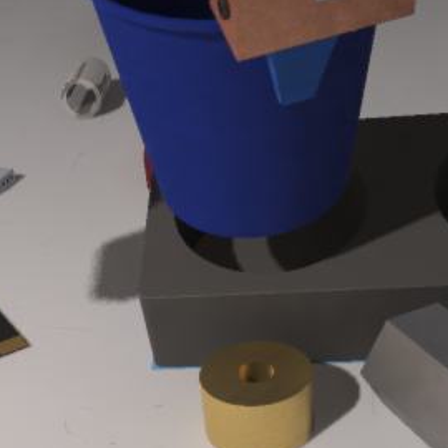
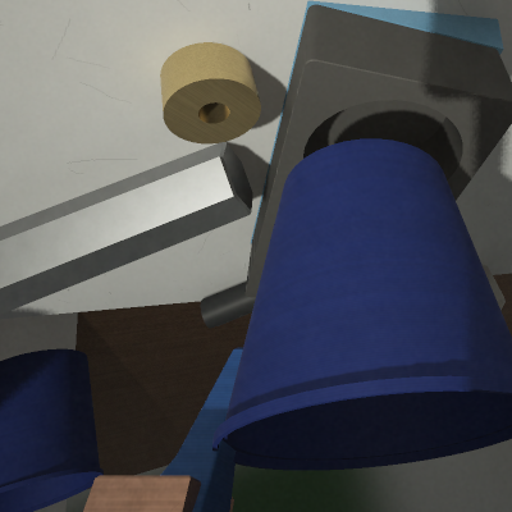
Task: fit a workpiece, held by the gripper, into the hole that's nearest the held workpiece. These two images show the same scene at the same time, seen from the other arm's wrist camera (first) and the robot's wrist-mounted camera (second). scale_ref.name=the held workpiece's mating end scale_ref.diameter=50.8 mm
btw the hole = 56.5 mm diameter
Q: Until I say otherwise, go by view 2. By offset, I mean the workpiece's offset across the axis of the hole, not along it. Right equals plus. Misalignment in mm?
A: -7.1 mm
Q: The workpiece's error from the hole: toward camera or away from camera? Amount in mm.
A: Toward camera, 6.4 mm.
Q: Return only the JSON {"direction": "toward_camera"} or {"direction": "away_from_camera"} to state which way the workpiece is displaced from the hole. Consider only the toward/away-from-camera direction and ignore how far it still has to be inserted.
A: {"direction": "toward_camera"}
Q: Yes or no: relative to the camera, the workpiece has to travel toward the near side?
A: No
